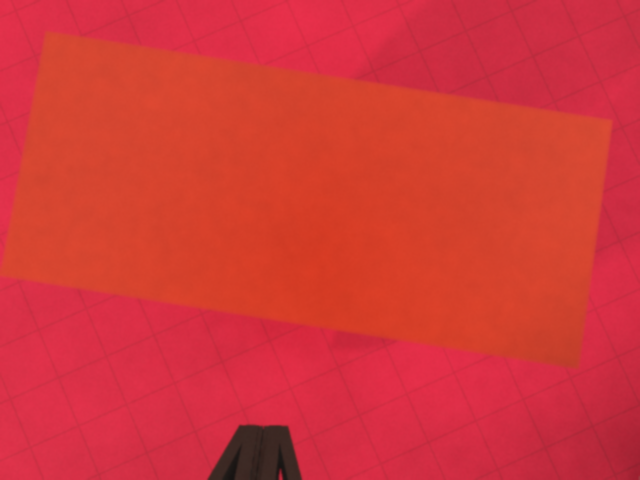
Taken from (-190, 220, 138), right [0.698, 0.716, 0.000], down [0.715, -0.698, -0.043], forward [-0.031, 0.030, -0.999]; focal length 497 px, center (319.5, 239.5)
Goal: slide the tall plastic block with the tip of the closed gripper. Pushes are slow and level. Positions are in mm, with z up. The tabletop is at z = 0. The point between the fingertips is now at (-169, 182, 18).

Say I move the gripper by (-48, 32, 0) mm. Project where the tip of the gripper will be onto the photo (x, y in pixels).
(221, 195)

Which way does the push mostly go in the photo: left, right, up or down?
up

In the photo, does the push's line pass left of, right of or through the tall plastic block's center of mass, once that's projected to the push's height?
Left of it

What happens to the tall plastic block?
It slides, and turns clockwise by about 40° (seen from above).
